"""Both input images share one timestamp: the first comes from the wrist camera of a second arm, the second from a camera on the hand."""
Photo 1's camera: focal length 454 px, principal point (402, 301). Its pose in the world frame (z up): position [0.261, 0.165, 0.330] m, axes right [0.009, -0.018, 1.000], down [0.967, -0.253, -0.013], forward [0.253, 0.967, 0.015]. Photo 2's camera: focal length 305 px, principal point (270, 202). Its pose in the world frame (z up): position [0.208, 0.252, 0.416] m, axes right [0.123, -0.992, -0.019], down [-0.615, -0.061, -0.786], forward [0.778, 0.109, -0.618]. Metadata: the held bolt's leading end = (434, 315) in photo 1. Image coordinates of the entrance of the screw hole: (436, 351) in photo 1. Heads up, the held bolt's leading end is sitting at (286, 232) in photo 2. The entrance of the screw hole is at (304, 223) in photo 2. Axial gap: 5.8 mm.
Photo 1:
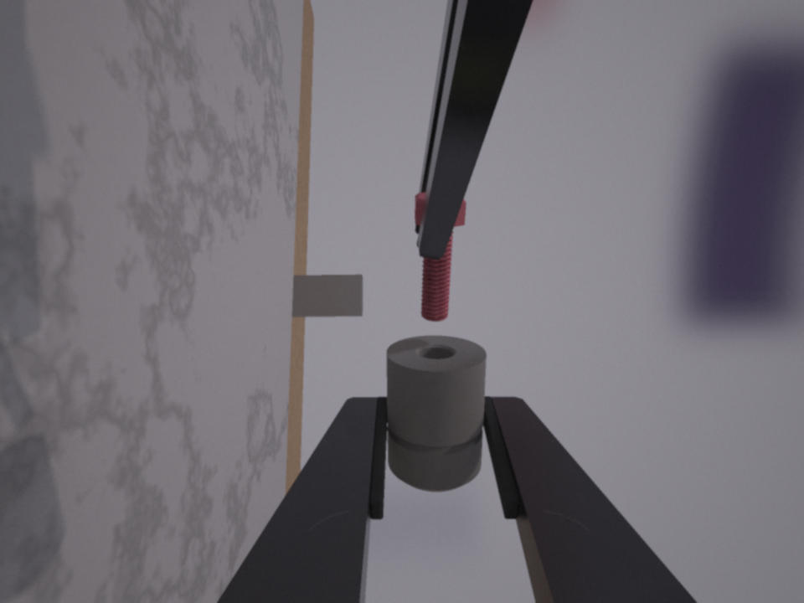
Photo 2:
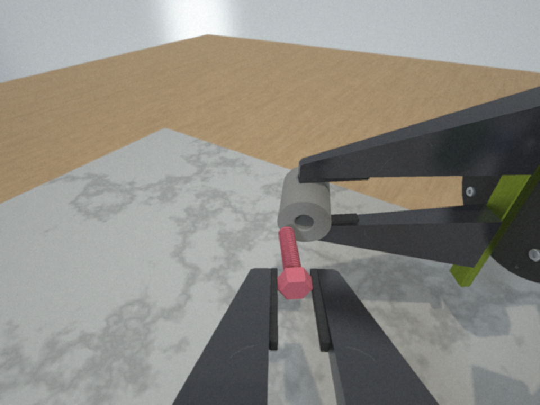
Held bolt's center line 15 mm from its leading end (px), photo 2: (291, 263)
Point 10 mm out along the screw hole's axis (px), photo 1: (436, 304)
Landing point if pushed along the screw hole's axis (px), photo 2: (287, 221)

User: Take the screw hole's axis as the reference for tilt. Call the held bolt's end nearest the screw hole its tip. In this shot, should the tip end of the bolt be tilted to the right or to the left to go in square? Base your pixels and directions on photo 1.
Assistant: It should be tilted to the right.

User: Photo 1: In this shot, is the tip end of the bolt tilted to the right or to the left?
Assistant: It's tilted to the left.

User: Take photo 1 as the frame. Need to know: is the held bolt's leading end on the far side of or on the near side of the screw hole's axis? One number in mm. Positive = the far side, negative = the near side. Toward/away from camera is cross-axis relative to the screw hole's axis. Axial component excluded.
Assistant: 6.3

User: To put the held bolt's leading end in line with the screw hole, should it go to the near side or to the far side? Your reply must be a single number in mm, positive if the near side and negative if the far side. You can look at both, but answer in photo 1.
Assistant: 6.3
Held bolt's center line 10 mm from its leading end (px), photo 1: (436, 272)
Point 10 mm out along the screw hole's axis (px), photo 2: (303, 241)

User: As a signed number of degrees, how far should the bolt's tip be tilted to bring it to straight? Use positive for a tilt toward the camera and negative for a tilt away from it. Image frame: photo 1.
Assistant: +11°

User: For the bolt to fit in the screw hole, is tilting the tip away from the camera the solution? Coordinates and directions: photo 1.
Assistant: No
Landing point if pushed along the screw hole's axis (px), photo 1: (434, 341)
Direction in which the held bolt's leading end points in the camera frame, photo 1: [-0.01, 0.90, 0.44]

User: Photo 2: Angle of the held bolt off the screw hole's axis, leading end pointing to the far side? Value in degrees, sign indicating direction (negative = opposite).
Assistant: 1
